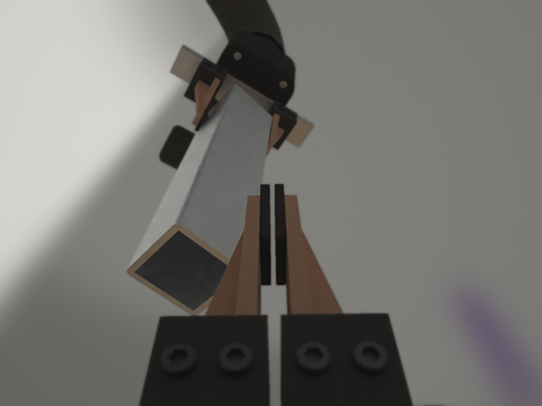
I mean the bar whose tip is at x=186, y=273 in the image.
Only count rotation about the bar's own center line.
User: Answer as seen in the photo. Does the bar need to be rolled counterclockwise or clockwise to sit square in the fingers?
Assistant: Counterclockwise
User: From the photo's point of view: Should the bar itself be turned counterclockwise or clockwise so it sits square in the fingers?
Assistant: Counterclockwise
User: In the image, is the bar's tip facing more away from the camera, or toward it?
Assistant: Toward
